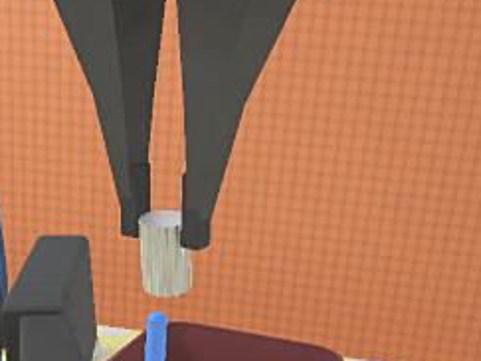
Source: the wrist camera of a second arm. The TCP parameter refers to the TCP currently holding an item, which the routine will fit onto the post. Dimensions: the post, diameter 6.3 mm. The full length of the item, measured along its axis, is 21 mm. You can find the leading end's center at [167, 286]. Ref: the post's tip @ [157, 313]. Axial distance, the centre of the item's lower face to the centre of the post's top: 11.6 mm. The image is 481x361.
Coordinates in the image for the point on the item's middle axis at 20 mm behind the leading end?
[164, 223]
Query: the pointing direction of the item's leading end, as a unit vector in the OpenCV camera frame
[0.02, 0.88, 0.47]
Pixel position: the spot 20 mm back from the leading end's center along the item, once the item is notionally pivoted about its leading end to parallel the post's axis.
[171, 220]
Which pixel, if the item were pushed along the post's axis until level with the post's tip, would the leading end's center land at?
[165, 322]
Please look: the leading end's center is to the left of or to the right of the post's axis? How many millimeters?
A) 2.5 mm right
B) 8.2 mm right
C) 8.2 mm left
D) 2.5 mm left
A
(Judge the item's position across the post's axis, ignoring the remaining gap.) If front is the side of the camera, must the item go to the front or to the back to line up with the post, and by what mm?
To the back, 7.9 mm.
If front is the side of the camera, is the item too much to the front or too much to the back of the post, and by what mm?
Too much to the front, 7.9 mm.
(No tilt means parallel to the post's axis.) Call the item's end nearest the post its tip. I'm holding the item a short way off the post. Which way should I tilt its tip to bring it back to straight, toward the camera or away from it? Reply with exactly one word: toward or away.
toward
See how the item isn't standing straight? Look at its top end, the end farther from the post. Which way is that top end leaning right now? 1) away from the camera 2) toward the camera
2
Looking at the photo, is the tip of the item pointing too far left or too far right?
It's pointing too far right.
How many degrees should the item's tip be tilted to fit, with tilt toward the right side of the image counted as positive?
-5°
